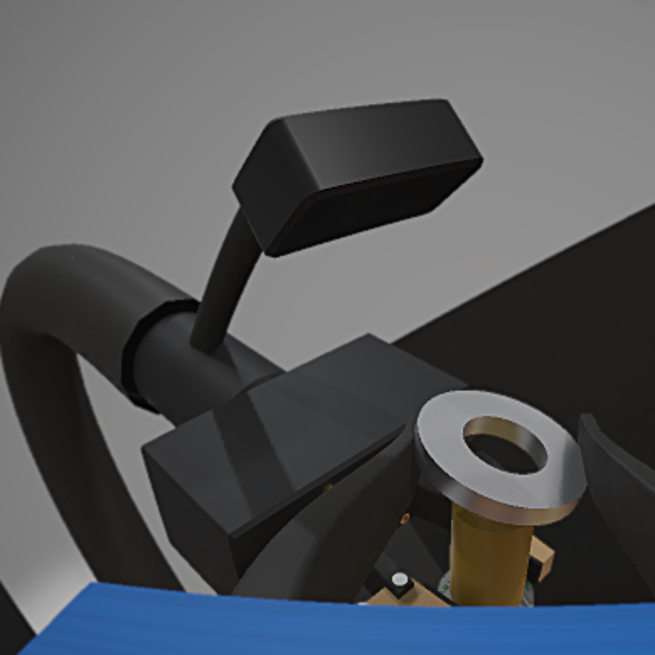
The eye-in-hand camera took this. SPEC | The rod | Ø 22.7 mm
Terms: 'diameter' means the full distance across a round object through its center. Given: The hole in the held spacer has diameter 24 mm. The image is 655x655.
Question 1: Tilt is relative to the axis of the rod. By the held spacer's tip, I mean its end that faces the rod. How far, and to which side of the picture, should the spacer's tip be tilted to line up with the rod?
16° to the right
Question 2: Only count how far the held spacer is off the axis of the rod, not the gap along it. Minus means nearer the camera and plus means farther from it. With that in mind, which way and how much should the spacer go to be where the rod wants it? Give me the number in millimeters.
-7 mm
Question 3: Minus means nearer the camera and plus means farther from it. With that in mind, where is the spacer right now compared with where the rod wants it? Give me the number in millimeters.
+7 mm
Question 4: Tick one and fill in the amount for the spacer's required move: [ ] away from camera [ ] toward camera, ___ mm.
Toward camera, 7 mm
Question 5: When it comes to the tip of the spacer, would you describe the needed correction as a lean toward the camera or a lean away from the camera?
Away
